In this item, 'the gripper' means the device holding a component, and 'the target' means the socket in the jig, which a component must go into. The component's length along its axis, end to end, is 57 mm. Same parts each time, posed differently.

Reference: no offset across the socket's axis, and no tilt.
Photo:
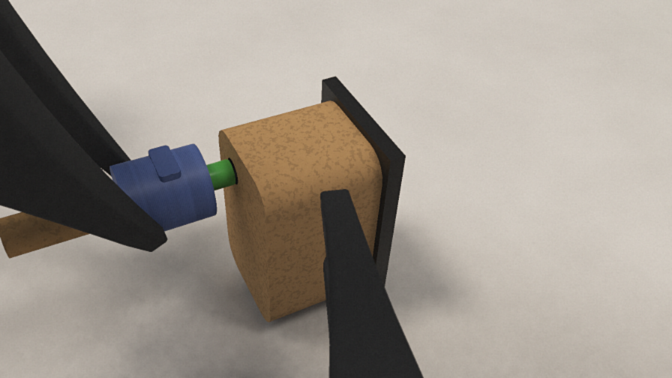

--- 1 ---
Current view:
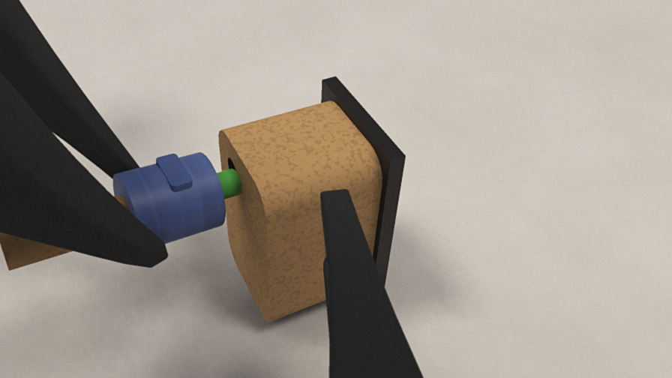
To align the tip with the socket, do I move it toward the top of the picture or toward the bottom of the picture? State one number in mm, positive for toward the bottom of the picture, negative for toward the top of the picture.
-2.9
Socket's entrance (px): (232, 171)
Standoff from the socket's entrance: 0.8 mm

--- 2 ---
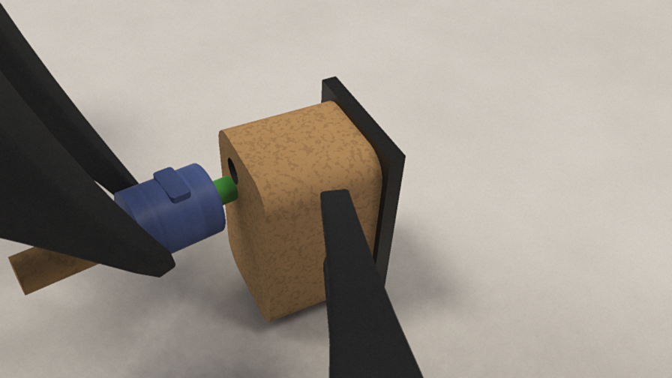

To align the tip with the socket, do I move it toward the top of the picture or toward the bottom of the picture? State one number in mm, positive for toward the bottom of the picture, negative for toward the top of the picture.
-4.1
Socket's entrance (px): (232, 171)
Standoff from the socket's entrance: 0.7 mm

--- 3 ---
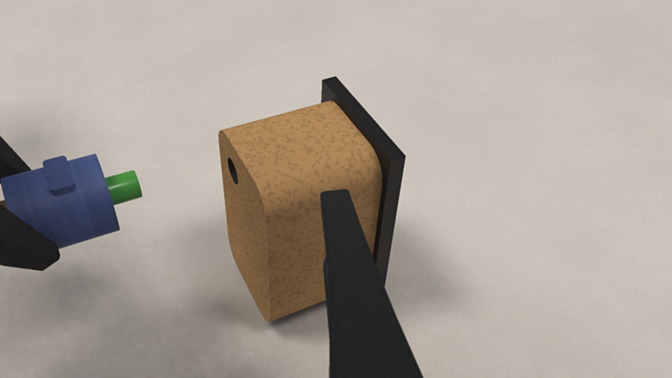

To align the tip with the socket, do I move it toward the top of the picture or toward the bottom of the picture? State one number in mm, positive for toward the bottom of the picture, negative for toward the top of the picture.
3.8
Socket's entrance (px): (232, 171)
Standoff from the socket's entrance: 24.7 mm

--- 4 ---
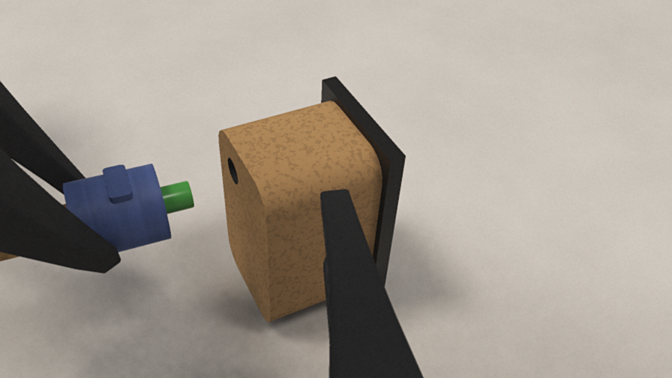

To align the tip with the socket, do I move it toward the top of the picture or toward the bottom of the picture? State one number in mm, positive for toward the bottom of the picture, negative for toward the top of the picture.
-2.6
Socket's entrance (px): (232, 171)
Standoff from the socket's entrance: 12.8 mm

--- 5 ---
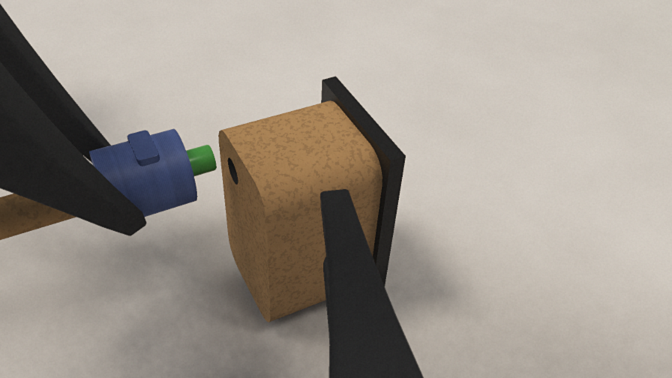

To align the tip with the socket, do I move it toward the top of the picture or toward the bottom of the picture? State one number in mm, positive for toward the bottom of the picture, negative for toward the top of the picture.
5.2
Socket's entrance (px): (232, 171)
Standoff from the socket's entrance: 4.1 mm
